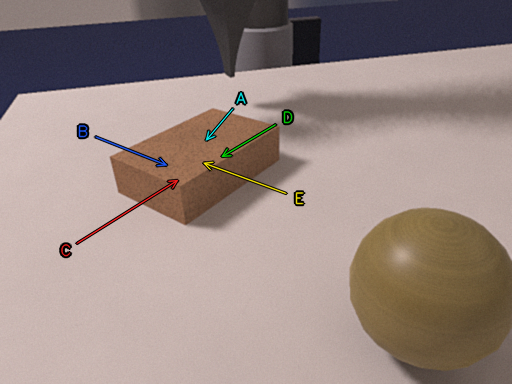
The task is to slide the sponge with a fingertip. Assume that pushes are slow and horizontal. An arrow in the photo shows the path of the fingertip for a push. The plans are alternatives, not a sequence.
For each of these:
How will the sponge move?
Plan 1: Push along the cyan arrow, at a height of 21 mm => It slides along with almost no turn.
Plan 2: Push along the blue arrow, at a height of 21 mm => It slides, and turns counterclockwise by about 30° (seen from above).
